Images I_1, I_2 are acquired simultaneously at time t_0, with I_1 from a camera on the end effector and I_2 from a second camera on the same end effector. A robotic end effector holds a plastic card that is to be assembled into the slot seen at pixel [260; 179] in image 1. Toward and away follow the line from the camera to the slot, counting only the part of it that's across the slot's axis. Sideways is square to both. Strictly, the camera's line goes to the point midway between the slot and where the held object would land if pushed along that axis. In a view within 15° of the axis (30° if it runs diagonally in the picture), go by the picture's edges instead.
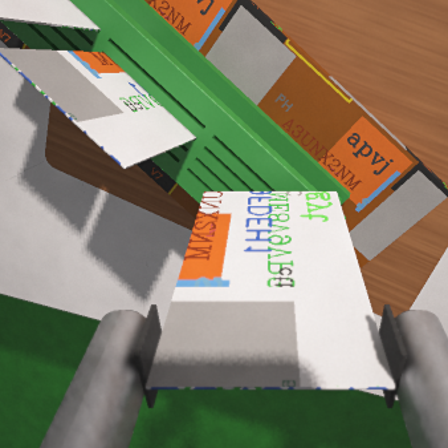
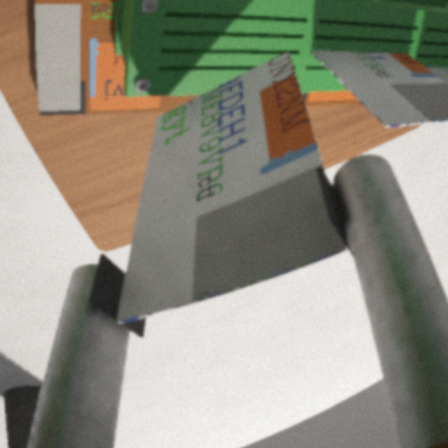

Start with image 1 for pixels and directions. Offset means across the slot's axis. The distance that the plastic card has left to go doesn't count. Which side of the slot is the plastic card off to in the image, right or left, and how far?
Right, 7 mm
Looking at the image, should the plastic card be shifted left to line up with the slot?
Yes
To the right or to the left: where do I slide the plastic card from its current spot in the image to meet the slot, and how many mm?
To the left, 7 mm
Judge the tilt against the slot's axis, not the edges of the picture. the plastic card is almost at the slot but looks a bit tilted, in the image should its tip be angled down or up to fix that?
its tip should be angled down.
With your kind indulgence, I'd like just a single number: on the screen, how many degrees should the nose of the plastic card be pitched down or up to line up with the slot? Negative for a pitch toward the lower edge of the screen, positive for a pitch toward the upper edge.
-11°
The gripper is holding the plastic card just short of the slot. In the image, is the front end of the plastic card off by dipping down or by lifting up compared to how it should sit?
up
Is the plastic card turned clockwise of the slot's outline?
No.
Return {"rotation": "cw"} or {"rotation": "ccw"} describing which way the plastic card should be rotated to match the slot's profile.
{"rotation": "cw"}
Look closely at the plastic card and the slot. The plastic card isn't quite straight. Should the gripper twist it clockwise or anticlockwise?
clockwise
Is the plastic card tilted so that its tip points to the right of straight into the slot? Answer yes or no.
no
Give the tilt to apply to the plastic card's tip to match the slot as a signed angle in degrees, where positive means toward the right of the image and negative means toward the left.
+14°
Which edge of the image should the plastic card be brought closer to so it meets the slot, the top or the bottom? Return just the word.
top
